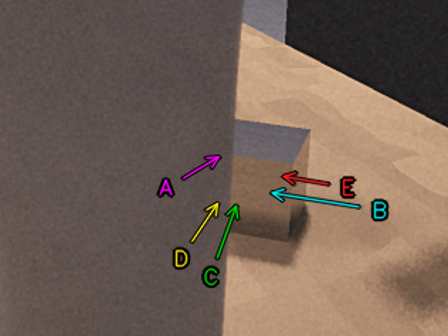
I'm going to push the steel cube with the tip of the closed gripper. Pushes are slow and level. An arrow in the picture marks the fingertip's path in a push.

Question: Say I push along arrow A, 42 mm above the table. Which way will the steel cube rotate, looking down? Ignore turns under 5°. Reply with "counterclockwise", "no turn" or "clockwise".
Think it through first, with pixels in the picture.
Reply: The push goes from (183, 178) to (218, 157).
In the picture, it goes mostly right.
The center of mass is at (258, 177). Projected to the push's height, it's at (259, 153).
The push's line passes above the center of mass.
Pushing right, above the center of mass, turns it clockwise.
Answer: clockwise
